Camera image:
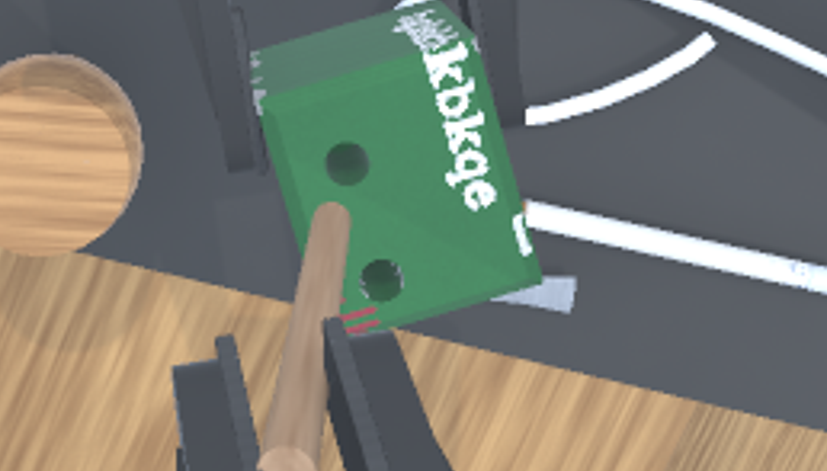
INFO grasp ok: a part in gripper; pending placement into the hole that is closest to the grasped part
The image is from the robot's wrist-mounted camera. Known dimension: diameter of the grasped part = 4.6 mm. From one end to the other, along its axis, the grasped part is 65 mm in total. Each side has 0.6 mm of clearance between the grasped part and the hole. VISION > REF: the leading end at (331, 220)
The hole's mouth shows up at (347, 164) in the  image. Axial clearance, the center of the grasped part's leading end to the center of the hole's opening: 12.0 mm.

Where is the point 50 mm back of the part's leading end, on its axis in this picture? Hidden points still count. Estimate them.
(301, 391)

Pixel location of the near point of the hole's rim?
(341, 143)

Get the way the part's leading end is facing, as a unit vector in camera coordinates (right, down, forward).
[0.10, -0.09, 0.99]

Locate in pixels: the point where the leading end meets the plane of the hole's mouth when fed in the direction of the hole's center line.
(323, 191)

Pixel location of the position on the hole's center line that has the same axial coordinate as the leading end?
(356, 192)

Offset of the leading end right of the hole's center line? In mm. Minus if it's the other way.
-3.8

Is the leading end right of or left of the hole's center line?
left

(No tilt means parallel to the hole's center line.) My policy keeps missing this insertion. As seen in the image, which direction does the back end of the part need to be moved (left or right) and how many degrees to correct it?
Right, 7 degrees

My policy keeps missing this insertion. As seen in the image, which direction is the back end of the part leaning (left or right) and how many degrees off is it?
Left, 7 degrees

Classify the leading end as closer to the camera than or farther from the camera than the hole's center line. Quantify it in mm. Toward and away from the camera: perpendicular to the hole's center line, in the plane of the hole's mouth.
farther, 2.5 mm

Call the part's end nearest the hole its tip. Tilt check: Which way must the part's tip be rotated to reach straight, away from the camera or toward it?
The tip must be rotated 4° toward the camera.

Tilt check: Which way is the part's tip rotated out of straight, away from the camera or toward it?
The tip is rotated 4° away from the camera.
